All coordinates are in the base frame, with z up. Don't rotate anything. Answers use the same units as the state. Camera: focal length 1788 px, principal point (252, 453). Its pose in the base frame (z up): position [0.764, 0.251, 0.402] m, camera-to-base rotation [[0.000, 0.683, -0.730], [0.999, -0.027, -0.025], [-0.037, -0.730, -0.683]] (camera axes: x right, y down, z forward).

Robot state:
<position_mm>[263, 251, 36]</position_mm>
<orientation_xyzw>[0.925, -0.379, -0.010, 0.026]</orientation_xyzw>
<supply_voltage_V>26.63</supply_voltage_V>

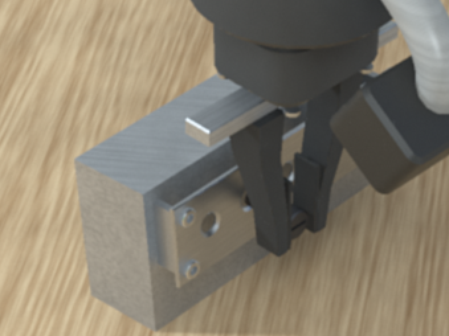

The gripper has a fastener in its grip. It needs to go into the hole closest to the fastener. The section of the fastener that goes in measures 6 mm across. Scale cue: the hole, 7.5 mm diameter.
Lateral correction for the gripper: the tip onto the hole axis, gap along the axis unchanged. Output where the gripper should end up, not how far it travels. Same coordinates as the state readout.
[263, 251, 35]
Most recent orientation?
[0.925, -0.379, -0.010, 0.026]
